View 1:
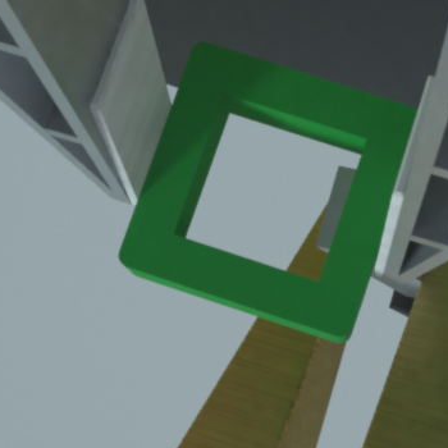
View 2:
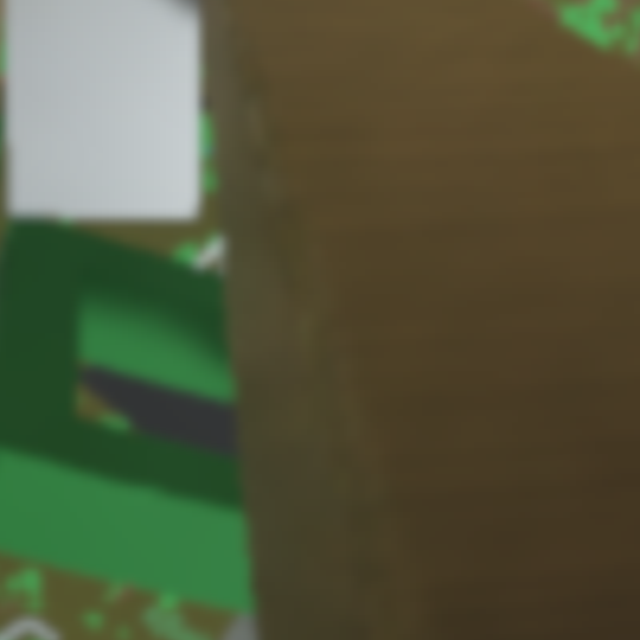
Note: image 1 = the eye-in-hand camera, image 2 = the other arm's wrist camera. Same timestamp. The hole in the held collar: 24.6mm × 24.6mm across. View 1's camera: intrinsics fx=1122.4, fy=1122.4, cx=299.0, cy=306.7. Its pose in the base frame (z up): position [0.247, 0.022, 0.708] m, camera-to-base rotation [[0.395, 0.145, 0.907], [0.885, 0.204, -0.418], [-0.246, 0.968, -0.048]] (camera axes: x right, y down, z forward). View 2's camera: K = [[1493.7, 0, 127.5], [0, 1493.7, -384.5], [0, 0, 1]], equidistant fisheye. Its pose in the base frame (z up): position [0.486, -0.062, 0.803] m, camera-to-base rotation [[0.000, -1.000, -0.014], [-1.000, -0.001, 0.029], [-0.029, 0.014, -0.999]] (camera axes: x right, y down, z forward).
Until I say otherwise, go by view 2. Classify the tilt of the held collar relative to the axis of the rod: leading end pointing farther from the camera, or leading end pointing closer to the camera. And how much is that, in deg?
closer, 4°

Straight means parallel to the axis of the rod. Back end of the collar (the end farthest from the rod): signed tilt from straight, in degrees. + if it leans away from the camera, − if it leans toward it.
4°

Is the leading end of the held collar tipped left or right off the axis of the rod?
right

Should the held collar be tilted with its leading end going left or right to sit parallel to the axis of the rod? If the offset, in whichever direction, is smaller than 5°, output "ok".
left

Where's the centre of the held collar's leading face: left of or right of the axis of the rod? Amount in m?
right, 0.0094 m

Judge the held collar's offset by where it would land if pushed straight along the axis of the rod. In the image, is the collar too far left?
No

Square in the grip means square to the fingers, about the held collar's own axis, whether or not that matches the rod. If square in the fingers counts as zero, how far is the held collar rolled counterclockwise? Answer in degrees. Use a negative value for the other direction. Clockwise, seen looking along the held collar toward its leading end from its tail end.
-2

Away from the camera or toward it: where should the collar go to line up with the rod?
Away from it

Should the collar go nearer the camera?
No

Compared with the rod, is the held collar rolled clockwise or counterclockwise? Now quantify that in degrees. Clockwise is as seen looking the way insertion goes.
clockwise, 2°
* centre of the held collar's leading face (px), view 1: (274, 201)
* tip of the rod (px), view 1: (365, 213)
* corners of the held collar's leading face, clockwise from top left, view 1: (203, 61), (419, 129), (347, 346), (127, 273)
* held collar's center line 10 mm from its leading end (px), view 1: (270, 187)
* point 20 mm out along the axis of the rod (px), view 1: (324, 185)
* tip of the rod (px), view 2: (104, 180)
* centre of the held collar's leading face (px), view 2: (209, 371)
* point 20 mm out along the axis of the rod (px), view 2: (105, 371)
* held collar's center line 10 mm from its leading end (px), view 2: (168, 451)
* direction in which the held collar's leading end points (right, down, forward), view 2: [0.35, -0.93, -0.09]
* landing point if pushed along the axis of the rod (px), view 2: (212, 197)
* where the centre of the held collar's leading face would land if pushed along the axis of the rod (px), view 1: (313, 224)

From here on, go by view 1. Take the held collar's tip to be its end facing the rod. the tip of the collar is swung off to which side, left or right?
left

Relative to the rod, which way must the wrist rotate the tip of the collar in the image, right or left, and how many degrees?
Right, 21 degrees

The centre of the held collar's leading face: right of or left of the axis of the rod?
left
